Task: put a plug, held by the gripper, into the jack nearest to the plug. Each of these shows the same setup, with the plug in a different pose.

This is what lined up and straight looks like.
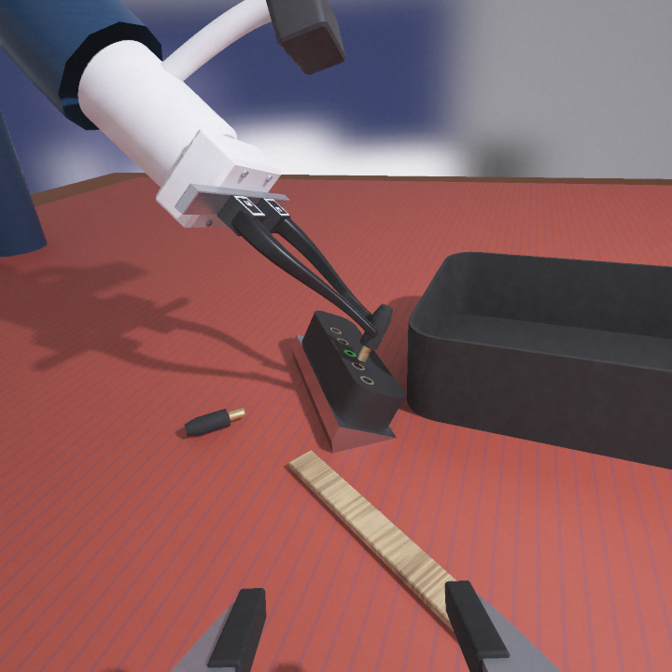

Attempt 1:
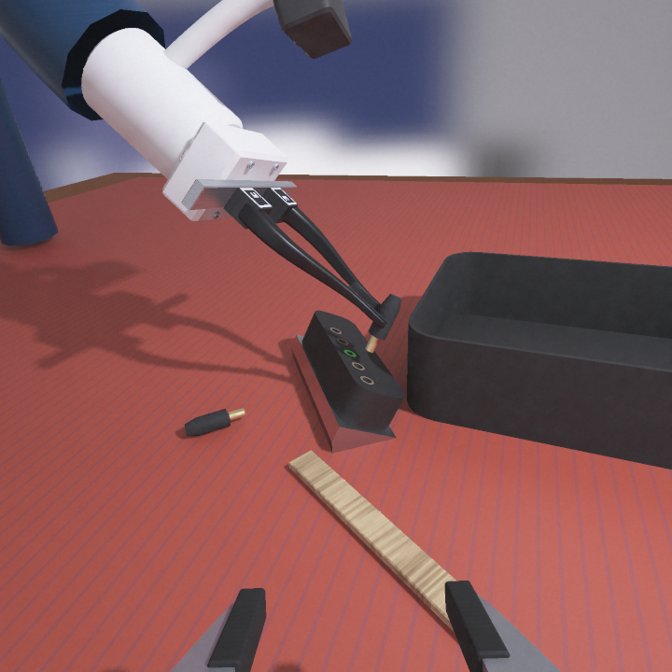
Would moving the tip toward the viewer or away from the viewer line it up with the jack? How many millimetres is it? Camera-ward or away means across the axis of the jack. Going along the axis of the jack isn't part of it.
Toward, 2 mm
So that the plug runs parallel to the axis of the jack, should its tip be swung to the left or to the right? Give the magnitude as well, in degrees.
0 deg
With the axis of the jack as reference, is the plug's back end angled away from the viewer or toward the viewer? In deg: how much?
Away, 4 deg
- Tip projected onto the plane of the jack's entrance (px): (361, 366)
